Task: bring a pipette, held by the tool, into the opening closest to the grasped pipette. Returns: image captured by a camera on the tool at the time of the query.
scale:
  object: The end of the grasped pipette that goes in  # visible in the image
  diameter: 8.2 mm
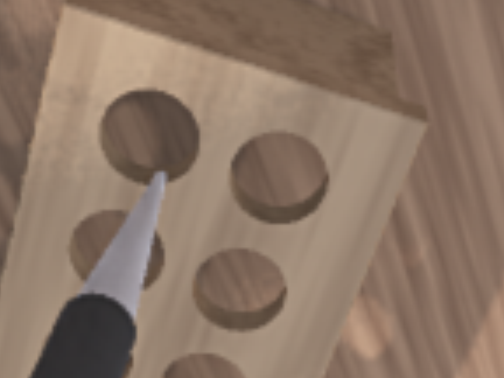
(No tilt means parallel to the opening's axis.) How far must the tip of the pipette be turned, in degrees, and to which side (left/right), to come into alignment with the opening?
5 degrees, left
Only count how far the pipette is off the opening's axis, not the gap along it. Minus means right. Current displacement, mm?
-3 mm
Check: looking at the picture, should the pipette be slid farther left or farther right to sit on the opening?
Farther left
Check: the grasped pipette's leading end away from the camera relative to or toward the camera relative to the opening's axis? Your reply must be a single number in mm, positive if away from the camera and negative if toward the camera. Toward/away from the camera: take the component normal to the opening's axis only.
-2
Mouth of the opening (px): [149, 138]
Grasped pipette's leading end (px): [161, 176]
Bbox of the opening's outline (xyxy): [99, 88, 200, 185]
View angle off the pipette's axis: 27°
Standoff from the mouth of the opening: 17 mm
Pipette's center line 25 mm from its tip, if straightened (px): [144, 259]
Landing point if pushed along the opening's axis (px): [170, 128]
